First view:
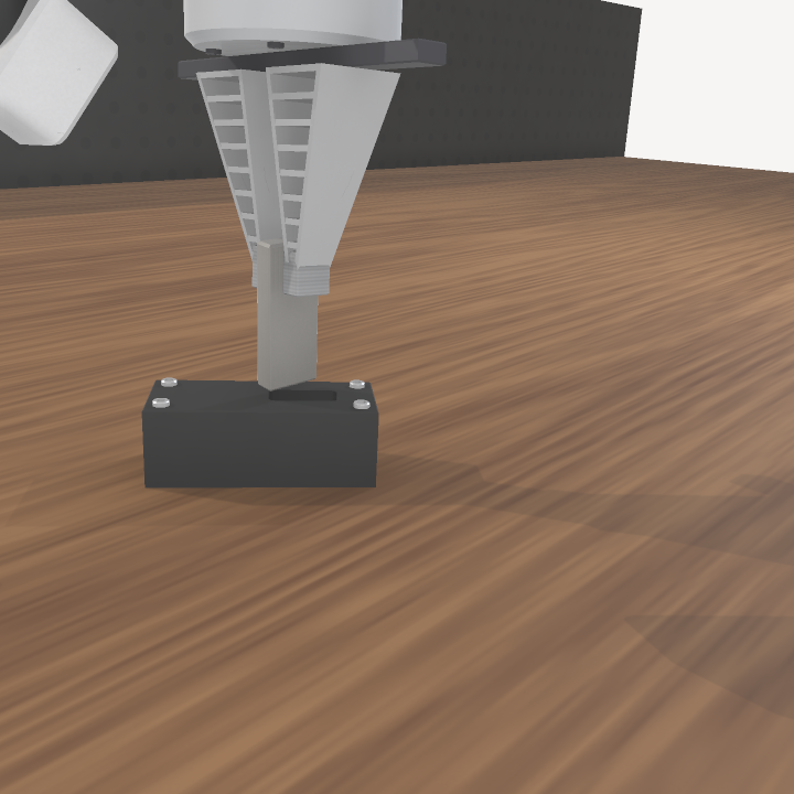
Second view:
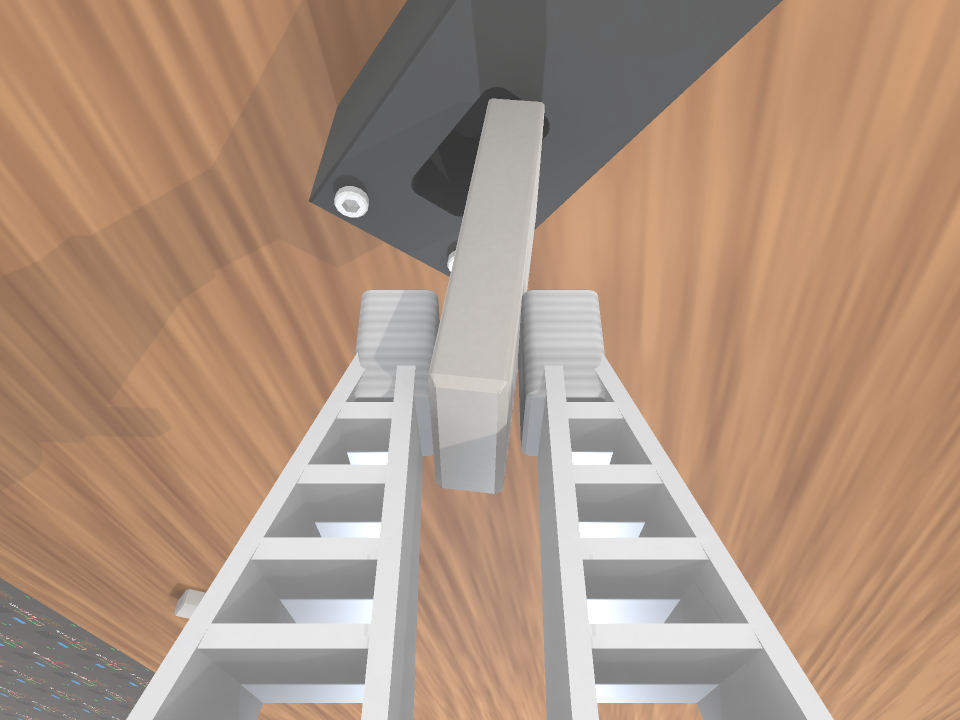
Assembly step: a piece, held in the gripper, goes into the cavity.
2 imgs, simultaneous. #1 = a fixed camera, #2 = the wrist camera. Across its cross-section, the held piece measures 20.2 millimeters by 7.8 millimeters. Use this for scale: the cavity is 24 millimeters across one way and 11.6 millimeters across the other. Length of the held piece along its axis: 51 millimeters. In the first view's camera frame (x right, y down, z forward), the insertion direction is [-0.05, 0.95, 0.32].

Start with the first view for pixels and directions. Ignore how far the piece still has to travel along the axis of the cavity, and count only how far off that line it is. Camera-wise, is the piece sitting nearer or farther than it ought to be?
farther
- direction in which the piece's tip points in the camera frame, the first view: [-0.05, 0.92, 0.39]
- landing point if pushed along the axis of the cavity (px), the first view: (287, 392)
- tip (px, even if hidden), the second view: (514, 159)
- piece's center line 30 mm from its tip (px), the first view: (287, 300)
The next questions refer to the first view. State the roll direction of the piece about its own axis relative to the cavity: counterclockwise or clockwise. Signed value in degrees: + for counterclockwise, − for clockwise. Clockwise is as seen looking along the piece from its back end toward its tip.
36
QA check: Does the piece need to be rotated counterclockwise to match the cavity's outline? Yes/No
No
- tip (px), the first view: (287, 382)
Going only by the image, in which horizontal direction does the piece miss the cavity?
Leftward
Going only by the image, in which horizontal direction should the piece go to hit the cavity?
Rightward
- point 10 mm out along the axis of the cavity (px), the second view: (473, 200)
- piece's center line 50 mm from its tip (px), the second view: (468, 437)
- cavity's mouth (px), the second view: (477, 157)
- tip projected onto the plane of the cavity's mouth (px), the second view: (515, 144)
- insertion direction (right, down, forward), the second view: [0.06, -0.79, 0.61]
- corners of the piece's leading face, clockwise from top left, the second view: (494, 100), (539, 103), (531, 211), (491, 208)
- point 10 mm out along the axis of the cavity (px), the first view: (303, 368)
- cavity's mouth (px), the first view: (303, 395)
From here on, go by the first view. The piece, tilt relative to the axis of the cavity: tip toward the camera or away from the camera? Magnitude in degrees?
away, 5 degrees
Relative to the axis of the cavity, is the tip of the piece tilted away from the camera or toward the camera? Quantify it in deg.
away, 5 degrees
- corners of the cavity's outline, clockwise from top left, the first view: (268, 389), (336, 390), (338, 401), (268, 400)
